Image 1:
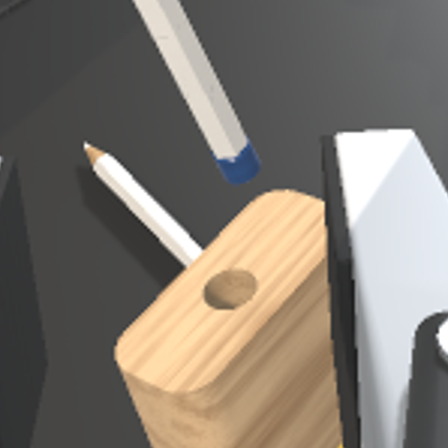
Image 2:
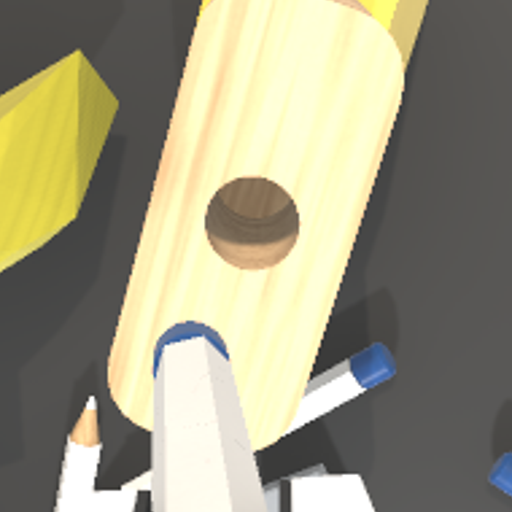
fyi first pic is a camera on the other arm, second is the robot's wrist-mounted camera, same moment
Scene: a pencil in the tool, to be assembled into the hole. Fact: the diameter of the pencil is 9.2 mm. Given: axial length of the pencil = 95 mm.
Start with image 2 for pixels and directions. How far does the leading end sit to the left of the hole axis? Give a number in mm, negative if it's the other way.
7.4
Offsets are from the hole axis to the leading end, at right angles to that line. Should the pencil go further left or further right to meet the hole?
right
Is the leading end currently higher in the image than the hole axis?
no
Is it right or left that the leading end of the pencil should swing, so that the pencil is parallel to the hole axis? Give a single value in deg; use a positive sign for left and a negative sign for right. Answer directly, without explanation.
-5.1
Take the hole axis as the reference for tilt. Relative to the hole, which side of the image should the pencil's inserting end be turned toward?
Right
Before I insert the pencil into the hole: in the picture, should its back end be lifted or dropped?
Dropped
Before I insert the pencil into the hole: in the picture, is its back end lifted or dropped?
Lifted
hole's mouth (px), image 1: [230, 289]
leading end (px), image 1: [243, 172]
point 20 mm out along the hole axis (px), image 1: [211, 230]
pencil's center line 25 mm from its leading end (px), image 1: [205, 97]
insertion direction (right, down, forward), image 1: [0.18, 0.75, 0.64]
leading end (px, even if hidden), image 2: [190, 356]
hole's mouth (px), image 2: [252, 224]
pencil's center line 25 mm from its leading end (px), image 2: [196, 406]
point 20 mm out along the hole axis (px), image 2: [249, 260]
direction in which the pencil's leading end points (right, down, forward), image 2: [-0.14, -0.31, 0.94]
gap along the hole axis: 31.3 mm
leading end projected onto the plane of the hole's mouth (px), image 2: [203, 286]
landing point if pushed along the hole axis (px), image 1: [270, 265]
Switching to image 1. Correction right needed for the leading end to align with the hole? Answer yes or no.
no
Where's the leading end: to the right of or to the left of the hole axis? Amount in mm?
11.1 mm right
